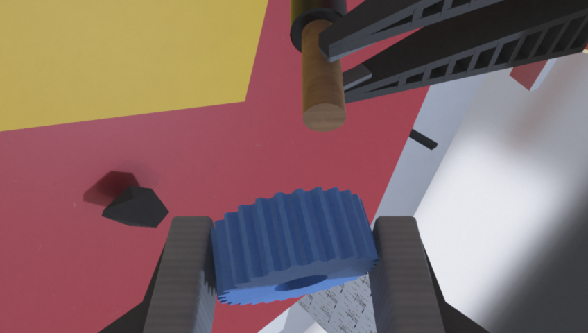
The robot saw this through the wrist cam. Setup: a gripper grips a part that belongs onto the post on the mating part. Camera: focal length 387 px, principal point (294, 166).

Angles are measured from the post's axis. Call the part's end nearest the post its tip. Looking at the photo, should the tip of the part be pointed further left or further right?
It should be pointed further right.

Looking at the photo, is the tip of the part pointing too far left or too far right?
It's pointing too far left.

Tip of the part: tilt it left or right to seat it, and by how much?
Right by 12.2°

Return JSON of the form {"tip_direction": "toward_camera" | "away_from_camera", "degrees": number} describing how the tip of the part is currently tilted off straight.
{"tip_direction": "toward_camera", "degrees": 6.2}

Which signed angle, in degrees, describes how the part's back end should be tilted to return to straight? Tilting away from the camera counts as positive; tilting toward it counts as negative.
-6.2°

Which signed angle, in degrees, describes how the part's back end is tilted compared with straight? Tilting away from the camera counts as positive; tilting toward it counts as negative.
+6.2°

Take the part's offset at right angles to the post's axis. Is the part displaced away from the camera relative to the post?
Yes

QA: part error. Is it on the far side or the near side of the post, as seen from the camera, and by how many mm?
Far side, 2.6 mm

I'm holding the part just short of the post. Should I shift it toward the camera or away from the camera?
I should shift it toward the camera.

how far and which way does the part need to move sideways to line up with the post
9.0 mm right
